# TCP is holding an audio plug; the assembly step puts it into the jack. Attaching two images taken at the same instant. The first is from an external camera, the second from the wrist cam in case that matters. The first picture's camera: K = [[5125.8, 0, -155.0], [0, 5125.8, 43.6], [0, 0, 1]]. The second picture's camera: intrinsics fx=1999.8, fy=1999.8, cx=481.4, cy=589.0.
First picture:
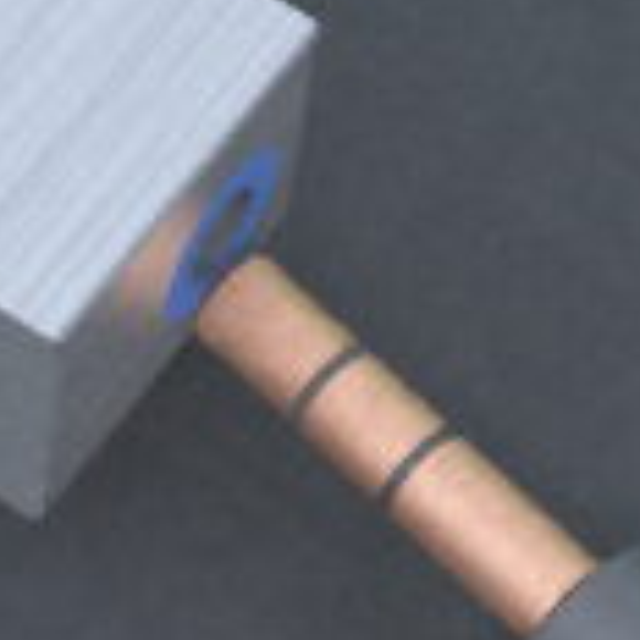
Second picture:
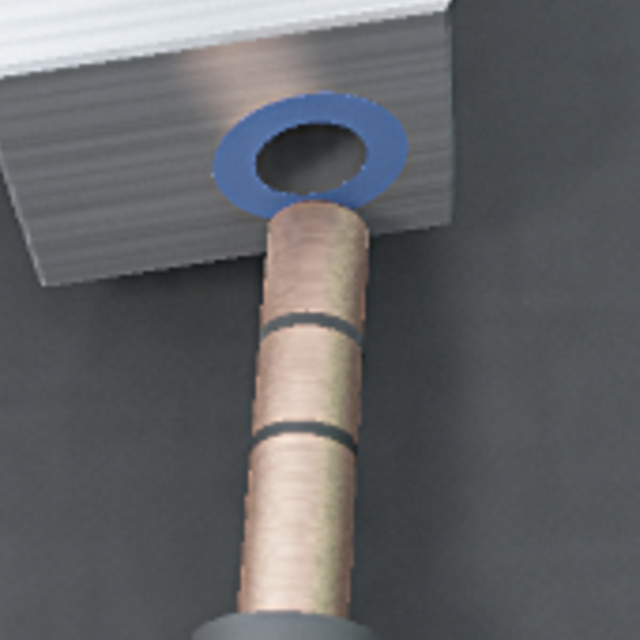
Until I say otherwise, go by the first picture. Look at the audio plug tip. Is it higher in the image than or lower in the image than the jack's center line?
lower
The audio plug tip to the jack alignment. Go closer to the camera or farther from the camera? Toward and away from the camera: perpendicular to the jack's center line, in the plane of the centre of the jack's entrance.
closer
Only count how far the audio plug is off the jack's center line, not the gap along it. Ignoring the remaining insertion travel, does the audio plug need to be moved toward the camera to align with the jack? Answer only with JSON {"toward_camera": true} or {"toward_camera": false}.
{"toward_camera": true}
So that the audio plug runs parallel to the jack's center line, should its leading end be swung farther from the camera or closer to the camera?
closer
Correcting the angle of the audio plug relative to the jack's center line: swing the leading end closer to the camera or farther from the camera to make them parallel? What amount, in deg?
closer, 6 degrees
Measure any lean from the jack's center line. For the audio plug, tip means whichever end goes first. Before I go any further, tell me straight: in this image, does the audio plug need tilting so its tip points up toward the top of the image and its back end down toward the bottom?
No
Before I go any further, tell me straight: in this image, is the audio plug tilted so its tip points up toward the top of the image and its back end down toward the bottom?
Yes
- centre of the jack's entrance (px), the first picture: (221, 234)
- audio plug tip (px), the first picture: (222, 286)
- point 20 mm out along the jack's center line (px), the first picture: (504, 407)
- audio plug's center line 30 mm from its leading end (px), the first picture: (580, 619)
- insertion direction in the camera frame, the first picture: [-0.81, -0.50, 0.31]
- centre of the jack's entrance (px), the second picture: (311, 159)
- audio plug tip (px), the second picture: (319, 219)
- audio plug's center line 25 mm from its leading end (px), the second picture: (296, 573)
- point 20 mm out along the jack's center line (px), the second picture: (364, 436)
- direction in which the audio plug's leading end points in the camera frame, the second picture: [0.02, -0.90, 0.43]
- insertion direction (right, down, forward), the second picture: [-0.19, -0.88, 0.43]
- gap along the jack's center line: 0.6 mm
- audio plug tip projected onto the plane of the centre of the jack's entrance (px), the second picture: (318, 212)
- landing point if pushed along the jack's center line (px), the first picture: (213, 280)
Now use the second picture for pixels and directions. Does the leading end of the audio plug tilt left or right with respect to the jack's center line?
right
